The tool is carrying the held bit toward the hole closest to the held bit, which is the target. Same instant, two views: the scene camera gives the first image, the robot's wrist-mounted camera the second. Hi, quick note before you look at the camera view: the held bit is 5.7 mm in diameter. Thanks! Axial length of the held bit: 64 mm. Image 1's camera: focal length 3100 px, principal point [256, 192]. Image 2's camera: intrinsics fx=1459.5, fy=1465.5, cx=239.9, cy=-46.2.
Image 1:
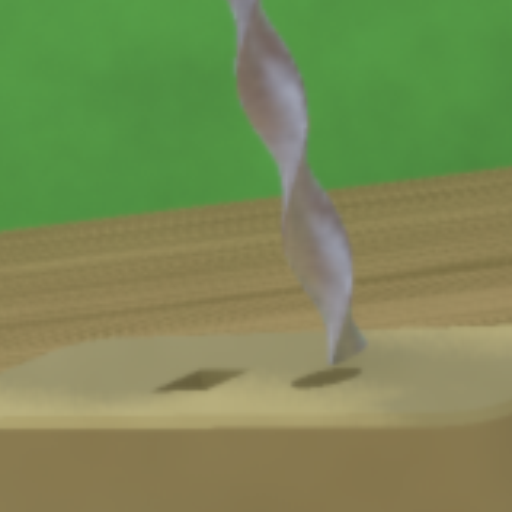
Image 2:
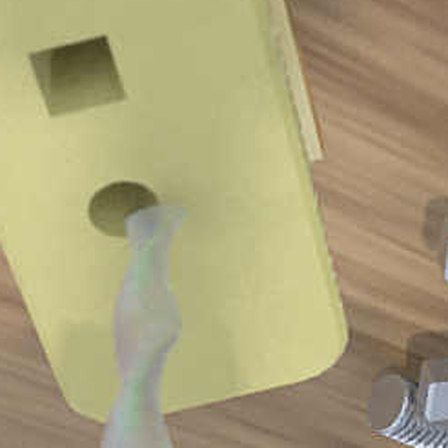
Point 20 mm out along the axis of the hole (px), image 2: [132, 379]
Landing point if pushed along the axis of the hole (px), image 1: [351, 368]

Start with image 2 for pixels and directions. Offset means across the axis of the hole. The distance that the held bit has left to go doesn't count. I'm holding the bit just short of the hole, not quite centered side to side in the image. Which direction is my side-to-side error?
Rightward.
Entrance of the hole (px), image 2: [123, 209]
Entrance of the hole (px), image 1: [326, 377]
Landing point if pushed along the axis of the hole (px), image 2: [155, 207]
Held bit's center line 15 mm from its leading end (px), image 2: [147, 343]
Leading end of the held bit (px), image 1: [348, 353]
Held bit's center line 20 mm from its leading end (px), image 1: [284, 137]
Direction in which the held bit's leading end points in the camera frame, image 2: [0.00, -0.50, 0.86]
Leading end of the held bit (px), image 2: [156, 217]
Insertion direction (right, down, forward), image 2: [-0.10, -0.49, 0.86]

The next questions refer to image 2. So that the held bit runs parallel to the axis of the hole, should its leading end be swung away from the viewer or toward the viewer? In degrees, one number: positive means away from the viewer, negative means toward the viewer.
0
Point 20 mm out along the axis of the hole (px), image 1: [279, 153]
